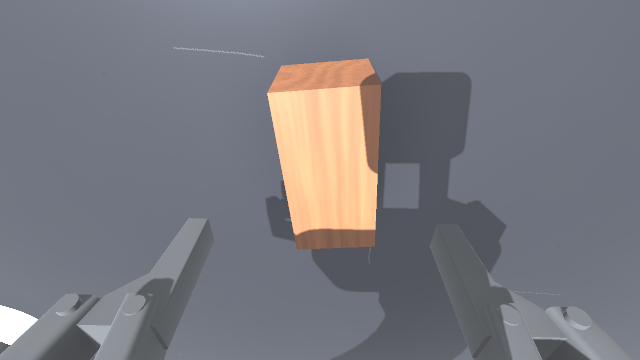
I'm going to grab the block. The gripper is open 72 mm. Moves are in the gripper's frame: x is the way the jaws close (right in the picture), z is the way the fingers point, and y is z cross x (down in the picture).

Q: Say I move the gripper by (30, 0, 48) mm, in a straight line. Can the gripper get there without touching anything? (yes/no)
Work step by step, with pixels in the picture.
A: Path of the gripper's tip: (321, 233) to (389, 158)
Height above the table: 64 mm to 17 mm
After 37 mm, a finger hits the block at (282, 171).
Answer: no
